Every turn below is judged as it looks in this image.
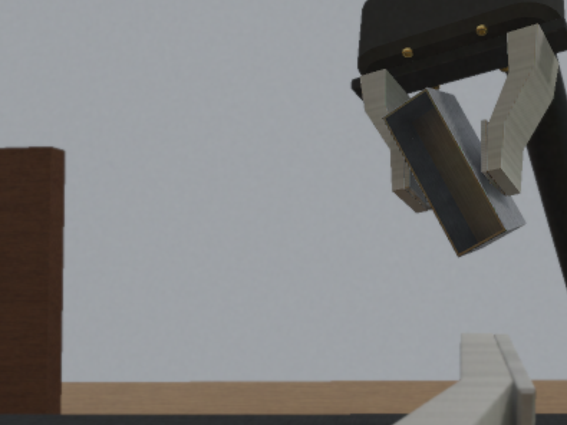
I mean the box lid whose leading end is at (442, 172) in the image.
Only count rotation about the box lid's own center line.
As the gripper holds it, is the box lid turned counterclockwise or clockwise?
counterclockwise
